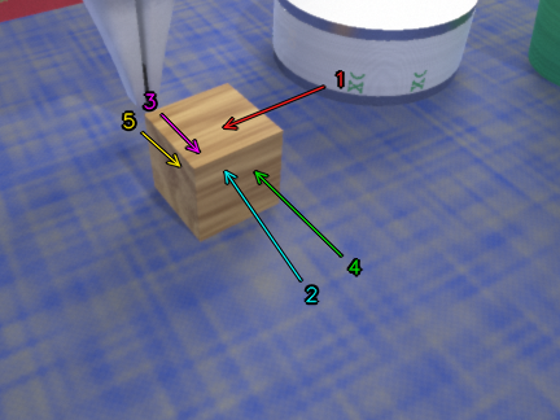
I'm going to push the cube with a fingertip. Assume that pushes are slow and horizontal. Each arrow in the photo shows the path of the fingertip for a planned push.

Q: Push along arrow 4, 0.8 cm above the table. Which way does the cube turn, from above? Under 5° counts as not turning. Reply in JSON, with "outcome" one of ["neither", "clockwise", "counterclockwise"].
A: {"outcome": "counterclockwise"}
